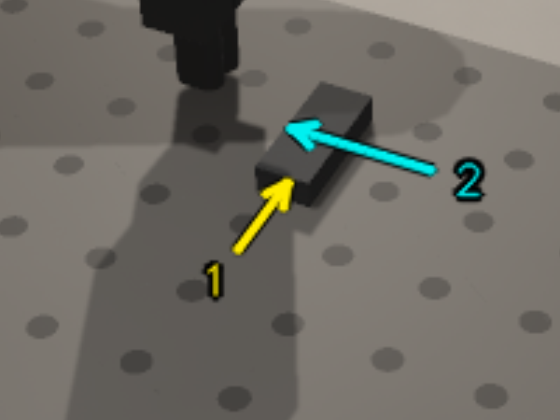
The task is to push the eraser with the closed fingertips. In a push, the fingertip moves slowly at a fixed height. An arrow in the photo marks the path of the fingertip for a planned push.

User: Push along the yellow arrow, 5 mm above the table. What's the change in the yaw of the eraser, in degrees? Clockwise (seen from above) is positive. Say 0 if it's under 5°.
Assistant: 0
